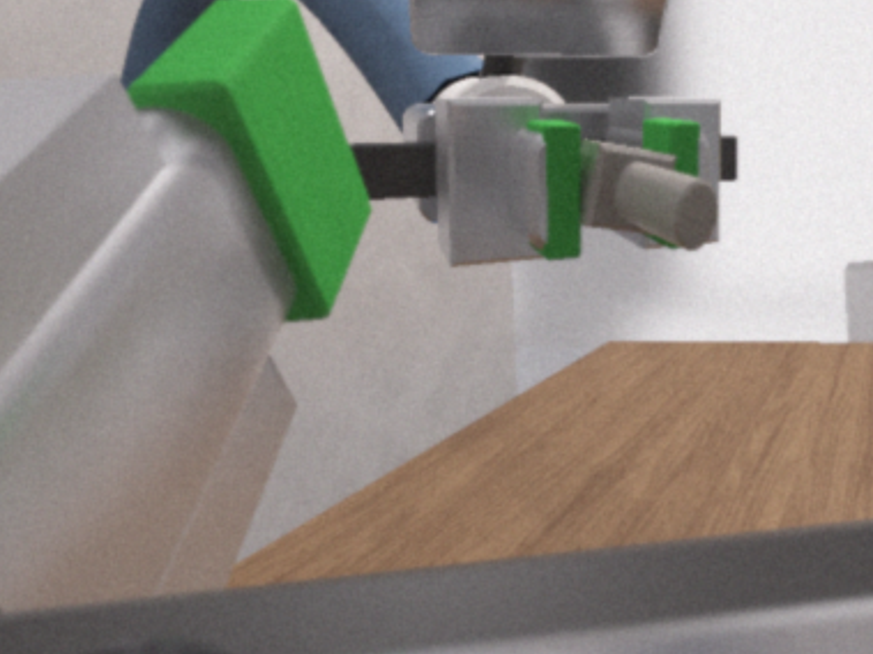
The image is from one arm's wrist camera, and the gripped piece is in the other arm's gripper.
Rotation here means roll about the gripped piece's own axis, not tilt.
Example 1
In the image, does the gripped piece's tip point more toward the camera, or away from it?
toward
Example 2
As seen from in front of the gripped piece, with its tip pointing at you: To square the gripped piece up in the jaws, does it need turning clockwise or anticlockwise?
anticlockwise
